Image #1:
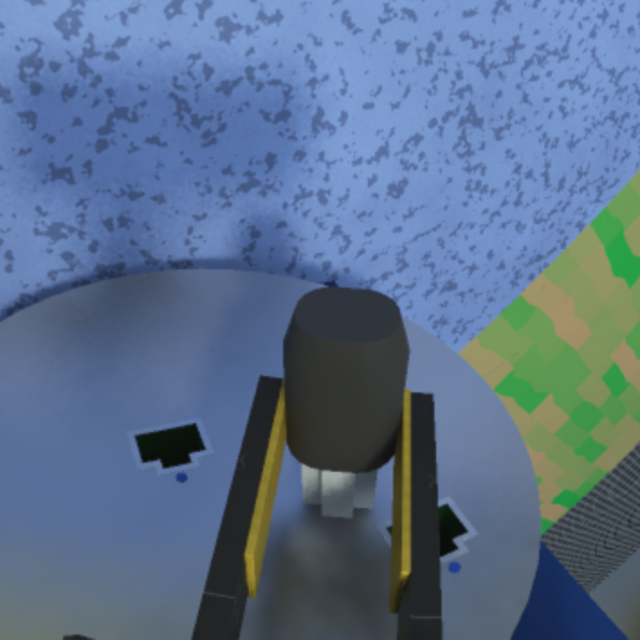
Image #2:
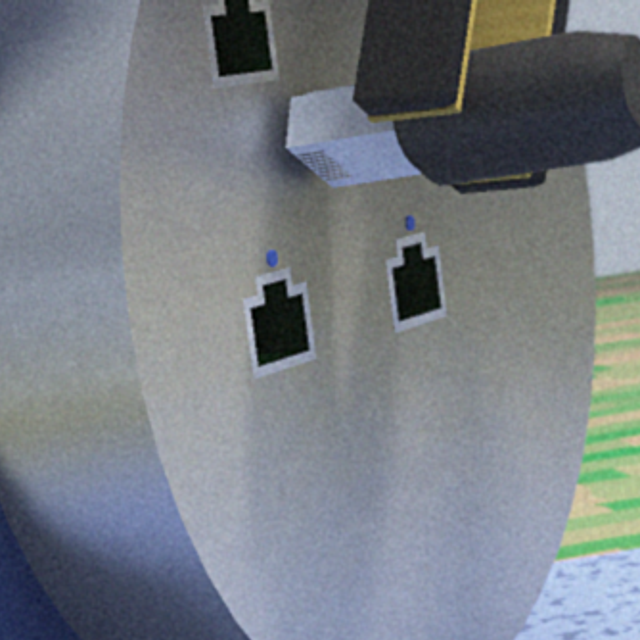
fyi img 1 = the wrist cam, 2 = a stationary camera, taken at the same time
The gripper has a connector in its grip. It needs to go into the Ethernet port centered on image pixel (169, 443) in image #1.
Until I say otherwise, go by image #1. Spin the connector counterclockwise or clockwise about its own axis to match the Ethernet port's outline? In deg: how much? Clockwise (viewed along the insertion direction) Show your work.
Across its tip, its midline runs from (305,487) to (373,493)
Matched to the Ethernet port, that would run from (307,501) to (370,479)
So it's rolled about 30° clockwise
Final answer: 30° counterclockwise
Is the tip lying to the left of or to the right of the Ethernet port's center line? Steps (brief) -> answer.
Tip at (339,491), Ethernet port at (169,443)
Gap along the axis ≈ 1.5 mm
Pushed straight in, it lands at (339,495)
Its miss has a component of 166.7 px right
Scale that way ≈ 5.68 px/mm
Offset = 166.7 / 5.68 = 29.3 mm
Final answer: right
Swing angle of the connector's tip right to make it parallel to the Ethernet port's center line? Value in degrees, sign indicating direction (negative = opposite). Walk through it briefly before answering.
Tip at (339,491)
30 mm back along its center line: (344,378)
If it were straight, that would be at (351,370)
The difference has a component of 8.1 px left
At about 7.1 px/mm, that's 8.1 / 7.1 = 1.1 mm
Its tail end leans asin(1.1 / 30) = 2° that way, so its tip points right
Final answer: -2
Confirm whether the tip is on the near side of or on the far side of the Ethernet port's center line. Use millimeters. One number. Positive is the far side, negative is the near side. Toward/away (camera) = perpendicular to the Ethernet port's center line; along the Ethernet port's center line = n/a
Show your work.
Image #1: tip at (339,491), Ethernet port at (169,443)
Image #2: tip at (310,143), Ethernet port at (416,288)
Let g be the gap along the axis, d the offset away from image #1's camera, and s the offset to the right in image #1
s ≈ 29.3 mm
In image #1 it looks -13.1 mm out along the axis: 0.64 g + 0.76 d - 0.14 s = -13.1
In image #2 it looks -11.3 mm out along the axis: 0.88 g - 0.09 d - 0.47 s = -11.3
Solving: g = 1.5 mm, d = -13.1 mm
Final answer: -13.1
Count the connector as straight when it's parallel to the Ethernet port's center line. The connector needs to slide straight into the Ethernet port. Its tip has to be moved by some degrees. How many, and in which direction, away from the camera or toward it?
3 degrees, toward the camera.
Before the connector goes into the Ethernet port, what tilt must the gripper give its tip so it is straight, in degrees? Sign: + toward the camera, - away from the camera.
+3°
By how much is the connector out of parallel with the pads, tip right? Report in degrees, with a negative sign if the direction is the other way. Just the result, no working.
2
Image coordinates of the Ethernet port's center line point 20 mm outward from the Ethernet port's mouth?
(157,367)
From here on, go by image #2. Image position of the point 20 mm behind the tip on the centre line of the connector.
(461,118)
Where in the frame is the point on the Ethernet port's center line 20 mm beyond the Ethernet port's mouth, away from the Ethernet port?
(557,276)
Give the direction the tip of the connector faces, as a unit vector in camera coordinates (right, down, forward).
[-0.84, 0.07, 0.54]
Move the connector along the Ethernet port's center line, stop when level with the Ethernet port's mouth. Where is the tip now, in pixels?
(300,144)
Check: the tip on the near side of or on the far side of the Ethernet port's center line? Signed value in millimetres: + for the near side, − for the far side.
25.6
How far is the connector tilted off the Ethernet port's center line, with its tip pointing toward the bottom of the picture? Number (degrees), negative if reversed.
2
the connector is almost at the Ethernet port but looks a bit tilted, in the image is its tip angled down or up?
its tip is angled down.
